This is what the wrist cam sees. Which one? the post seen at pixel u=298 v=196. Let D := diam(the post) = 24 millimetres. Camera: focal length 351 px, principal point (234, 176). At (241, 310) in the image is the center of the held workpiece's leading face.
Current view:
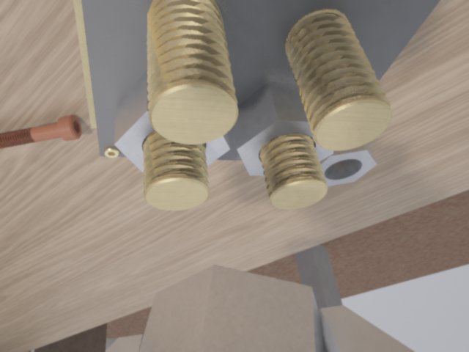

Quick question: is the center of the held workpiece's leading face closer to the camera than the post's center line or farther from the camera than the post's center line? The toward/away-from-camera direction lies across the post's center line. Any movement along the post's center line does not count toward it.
closer

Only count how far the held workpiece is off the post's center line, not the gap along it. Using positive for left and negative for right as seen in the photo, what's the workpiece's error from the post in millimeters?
+24.4 mm

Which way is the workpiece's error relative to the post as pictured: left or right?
Left

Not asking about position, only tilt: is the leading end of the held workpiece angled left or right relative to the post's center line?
right

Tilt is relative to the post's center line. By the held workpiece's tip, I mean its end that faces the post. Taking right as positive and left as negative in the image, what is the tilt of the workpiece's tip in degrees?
11°

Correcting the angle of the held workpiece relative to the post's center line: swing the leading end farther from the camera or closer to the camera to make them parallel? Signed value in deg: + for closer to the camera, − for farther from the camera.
16

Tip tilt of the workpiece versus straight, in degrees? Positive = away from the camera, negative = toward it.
+16°
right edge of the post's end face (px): (326, 191)
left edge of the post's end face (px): (271, 202)
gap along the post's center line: 43.6 mm
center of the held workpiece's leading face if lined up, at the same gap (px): (329, 313)
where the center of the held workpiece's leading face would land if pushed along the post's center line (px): (222, 168)
